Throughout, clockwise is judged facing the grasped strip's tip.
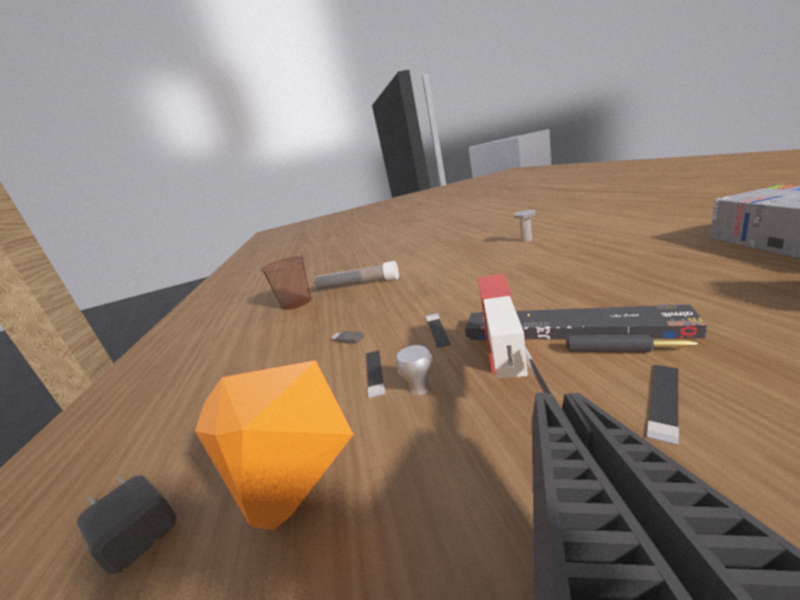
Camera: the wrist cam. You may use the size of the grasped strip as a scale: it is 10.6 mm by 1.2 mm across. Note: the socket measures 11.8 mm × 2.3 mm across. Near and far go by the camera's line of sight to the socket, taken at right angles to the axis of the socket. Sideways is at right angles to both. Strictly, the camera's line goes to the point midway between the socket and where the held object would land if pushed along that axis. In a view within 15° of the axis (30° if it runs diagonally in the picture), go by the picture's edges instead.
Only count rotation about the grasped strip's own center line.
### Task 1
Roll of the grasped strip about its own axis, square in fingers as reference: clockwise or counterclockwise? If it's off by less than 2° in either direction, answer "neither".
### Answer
Clockwise
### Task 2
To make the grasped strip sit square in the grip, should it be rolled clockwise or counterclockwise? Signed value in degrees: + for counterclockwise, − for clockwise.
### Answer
22
